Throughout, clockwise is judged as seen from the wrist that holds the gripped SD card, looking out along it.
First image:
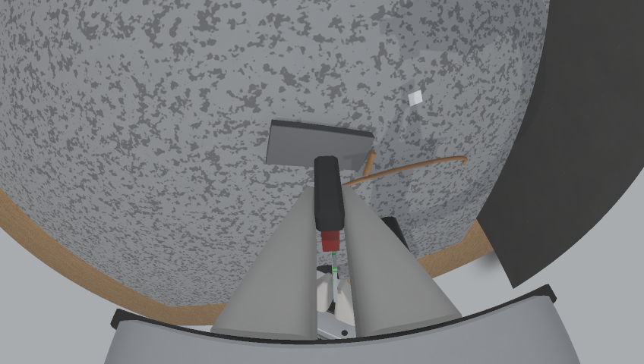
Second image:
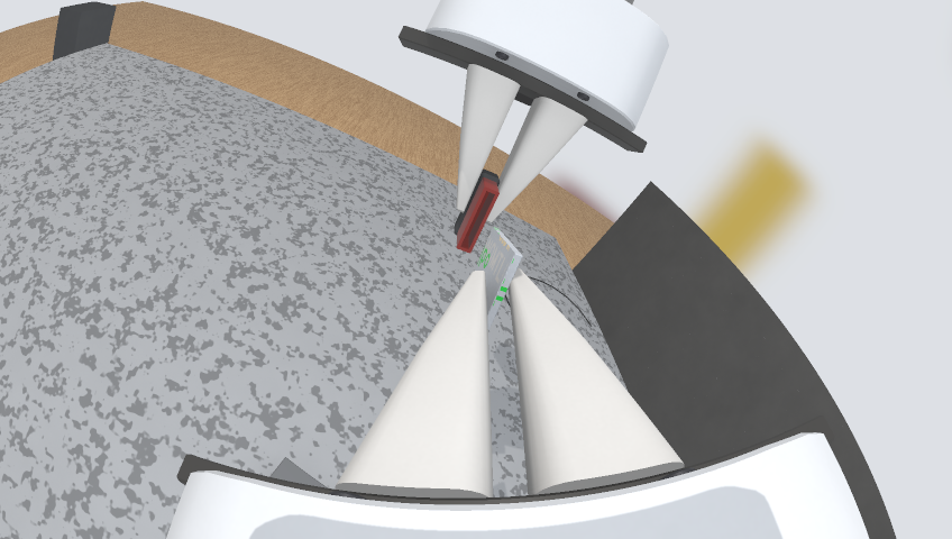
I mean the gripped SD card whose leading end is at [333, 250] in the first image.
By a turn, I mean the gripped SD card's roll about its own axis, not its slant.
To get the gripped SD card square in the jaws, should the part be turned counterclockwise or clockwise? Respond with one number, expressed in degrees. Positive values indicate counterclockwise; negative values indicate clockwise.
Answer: 26.7
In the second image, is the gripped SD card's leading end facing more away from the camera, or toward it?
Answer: Away
